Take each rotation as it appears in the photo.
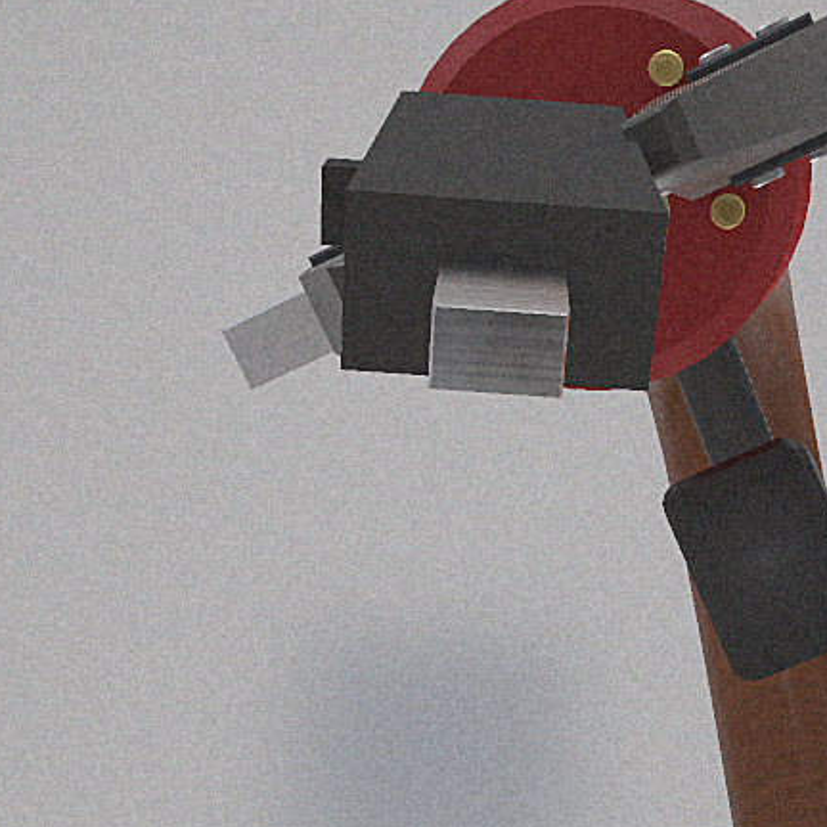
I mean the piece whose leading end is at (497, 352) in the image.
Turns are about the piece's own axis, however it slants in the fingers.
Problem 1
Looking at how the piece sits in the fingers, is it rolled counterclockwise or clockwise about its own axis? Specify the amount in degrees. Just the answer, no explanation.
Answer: clockwise, 30.5°
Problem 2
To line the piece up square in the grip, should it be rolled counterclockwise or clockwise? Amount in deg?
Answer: counterclockwise, 30.5°
